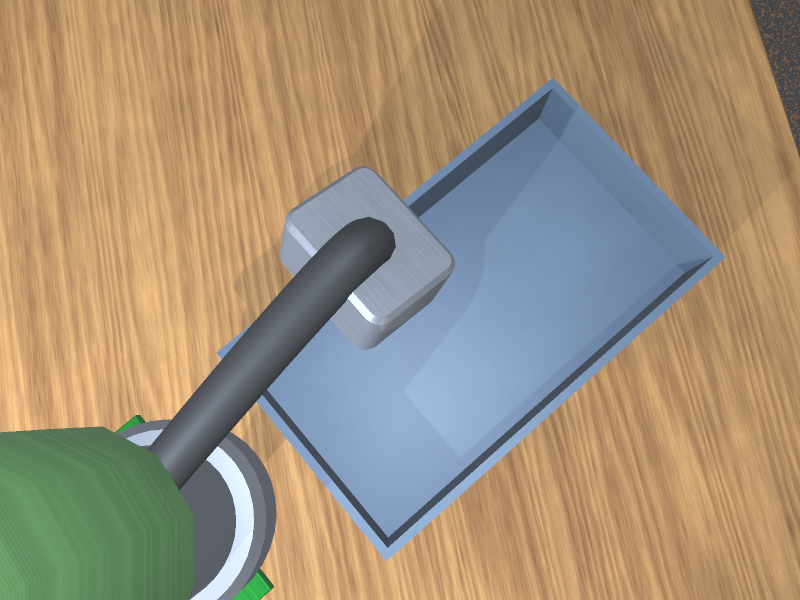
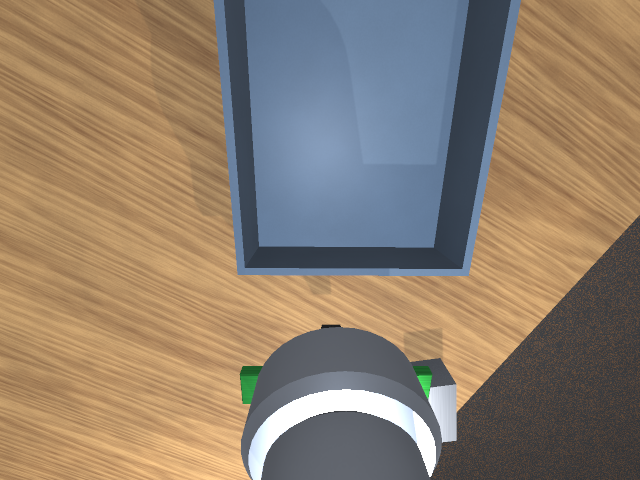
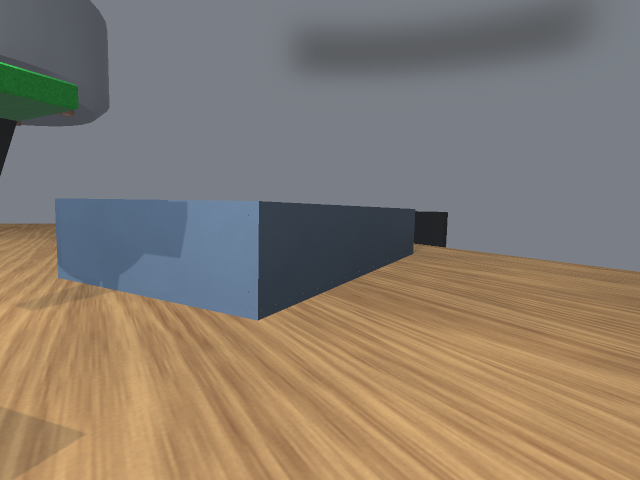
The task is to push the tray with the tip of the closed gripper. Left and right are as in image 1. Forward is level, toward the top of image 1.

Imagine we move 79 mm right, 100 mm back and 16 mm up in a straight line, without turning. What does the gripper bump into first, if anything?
Nothing
